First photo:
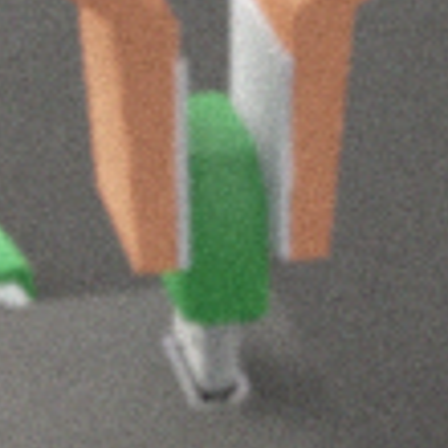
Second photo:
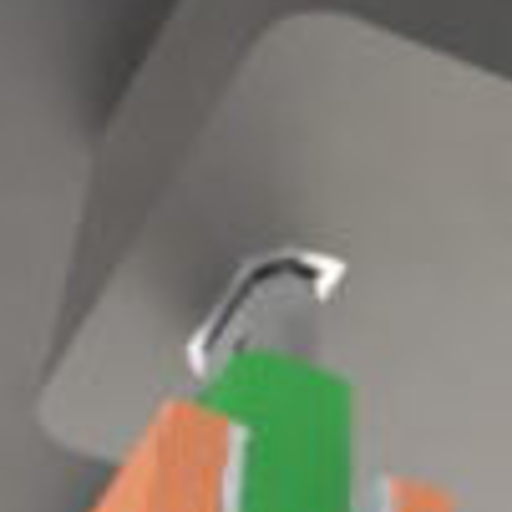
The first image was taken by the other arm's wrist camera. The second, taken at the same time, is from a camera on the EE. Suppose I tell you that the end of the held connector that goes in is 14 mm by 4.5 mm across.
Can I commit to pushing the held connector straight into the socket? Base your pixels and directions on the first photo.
Yes. It's lined up and straight, so guide it straight in.
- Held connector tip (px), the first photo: (208, 360)
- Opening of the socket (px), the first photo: (208, 369)
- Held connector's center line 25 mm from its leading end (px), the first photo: (208, 147)
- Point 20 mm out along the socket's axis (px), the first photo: (208, 202)
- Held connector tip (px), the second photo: (254, 331)
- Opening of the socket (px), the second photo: (256, 318)
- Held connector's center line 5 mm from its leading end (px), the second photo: (248, 390)
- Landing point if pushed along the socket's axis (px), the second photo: (255, 320)
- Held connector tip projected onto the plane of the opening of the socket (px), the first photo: (208, 368)
